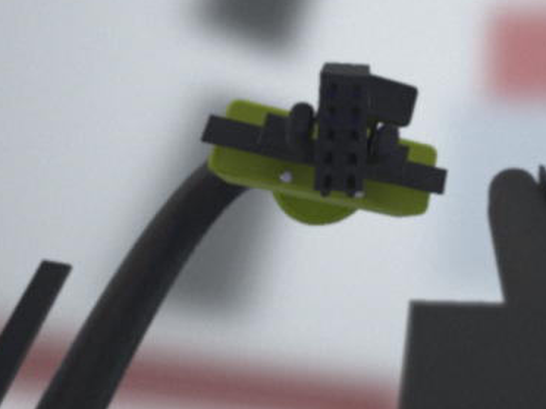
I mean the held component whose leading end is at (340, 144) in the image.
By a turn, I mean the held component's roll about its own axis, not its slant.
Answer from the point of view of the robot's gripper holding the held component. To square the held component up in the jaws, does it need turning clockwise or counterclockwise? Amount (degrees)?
Counterclockwise, 12°
